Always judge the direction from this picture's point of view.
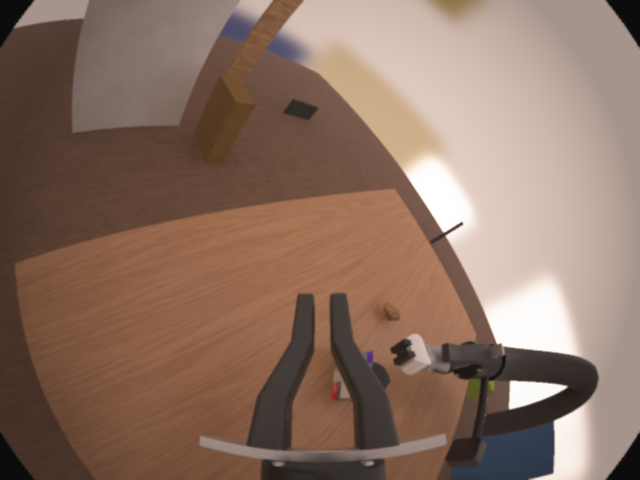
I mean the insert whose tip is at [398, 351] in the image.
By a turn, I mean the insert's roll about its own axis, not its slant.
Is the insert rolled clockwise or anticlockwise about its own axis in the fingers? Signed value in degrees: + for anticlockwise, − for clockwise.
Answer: 18
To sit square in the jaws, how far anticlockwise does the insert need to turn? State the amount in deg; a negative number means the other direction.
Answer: -18
